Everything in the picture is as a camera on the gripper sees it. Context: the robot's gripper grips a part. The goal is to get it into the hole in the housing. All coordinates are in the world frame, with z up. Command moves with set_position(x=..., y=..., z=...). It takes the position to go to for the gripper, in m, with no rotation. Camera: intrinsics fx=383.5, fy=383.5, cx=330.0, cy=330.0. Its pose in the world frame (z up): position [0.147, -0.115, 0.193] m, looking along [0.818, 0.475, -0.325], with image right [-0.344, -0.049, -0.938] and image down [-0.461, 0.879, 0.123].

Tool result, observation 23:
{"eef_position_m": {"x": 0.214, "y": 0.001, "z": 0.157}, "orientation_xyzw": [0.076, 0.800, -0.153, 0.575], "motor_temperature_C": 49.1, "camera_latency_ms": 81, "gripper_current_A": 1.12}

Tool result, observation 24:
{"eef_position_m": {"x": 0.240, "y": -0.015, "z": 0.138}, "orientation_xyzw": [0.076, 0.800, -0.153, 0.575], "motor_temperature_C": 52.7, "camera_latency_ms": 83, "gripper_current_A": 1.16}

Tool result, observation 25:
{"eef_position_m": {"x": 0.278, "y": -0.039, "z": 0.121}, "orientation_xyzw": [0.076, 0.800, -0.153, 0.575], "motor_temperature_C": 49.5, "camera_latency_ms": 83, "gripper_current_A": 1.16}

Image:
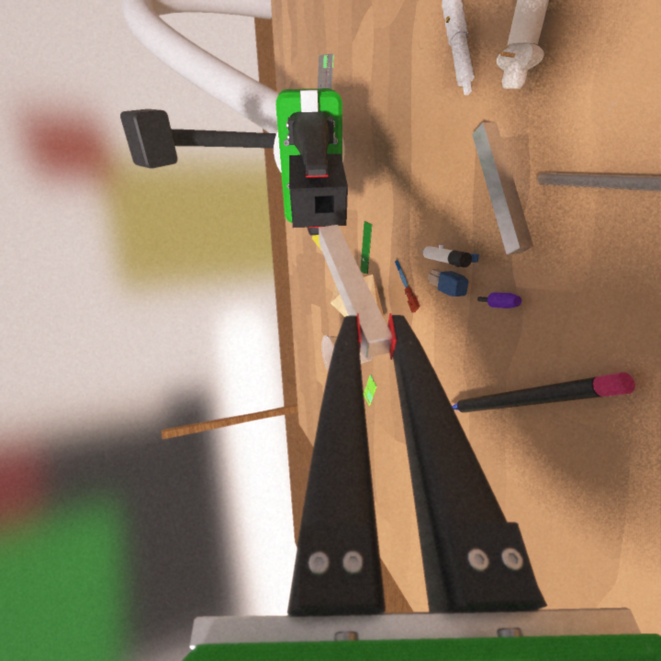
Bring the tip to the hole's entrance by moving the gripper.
set_position(x=0.303, y=-0.050, z=0.115)
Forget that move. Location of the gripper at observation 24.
{"x": 0.240, "y": -0.015, "z": 0.138}
